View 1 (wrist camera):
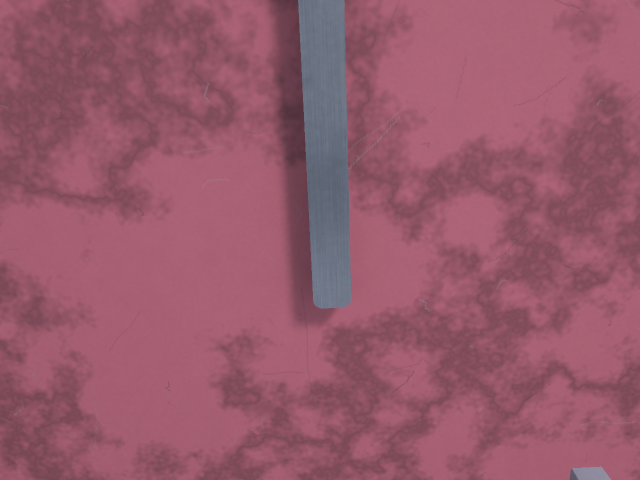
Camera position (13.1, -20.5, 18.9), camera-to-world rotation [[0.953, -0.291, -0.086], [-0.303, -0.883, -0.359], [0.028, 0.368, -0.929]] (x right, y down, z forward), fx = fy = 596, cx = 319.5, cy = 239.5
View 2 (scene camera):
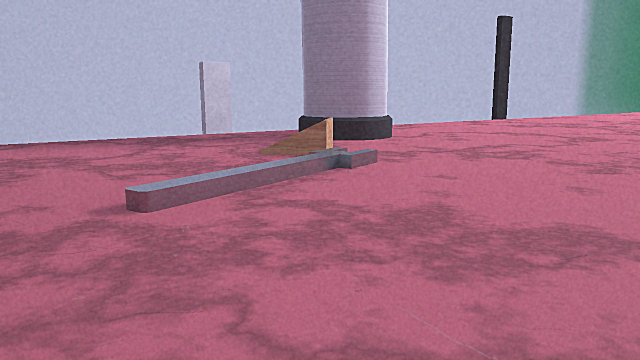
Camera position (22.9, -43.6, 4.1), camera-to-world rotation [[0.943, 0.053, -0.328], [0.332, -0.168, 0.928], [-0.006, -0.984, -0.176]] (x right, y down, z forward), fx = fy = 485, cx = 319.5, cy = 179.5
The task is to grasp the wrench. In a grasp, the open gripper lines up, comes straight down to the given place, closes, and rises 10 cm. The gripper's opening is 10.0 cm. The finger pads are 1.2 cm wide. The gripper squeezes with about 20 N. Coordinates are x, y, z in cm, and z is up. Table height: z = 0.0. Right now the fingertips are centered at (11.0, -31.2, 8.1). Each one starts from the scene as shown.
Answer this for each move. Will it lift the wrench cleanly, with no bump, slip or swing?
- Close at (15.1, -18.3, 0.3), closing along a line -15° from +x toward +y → Yes.
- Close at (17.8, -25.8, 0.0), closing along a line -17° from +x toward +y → No.
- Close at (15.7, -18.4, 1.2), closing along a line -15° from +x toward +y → No.
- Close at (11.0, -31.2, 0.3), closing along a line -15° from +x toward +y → No.
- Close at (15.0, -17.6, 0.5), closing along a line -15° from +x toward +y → Yes.
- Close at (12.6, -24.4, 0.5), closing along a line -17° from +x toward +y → Yes.
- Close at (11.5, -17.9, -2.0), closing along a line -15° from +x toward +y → No.
